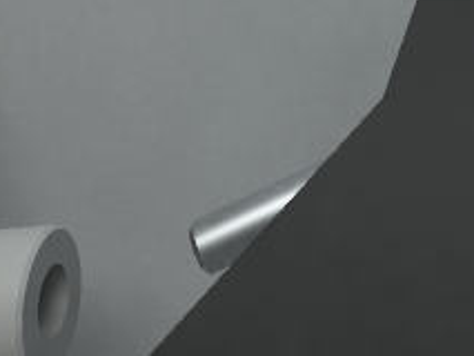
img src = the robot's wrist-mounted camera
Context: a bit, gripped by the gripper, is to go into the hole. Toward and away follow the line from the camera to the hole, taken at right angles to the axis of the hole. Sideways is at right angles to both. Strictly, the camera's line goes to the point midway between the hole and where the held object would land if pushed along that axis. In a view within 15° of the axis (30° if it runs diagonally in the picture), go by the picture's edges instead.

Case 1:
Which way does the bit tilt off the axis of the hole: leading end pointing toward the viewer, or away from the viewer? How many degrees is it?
toward, 4°
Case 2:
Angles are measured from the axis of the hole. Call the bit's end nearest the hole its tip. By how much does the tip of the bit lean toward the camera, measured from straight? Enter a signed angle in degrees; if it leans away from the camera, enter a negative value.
4°
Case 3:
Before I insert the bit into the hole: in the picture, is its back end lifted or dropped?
Lifted
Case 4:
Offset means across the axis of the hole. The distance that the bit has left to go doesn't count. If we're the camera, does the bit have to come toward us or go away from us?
toward us
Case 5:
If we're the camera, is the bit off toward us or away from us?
away from us
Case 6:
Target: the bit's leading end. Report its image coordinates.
(197, 249)
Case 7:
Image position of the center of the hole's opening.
(53, 301)
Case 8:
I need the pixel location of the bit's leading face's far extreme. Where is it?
(202, 250)
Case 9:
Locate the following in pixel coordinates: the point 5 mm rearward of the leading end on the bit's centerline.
(247, 226)
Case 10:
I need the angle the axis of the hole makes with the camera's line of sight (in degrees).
67°
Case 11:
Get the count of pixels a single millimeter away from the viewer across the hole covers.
4.6
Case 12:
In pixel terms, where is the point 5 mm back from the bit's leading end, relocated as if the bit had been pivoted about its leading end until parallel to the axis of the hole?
(249, 244)
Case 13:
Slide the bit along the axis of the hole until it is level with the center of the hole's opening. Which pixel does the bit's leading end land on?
(74, 260)
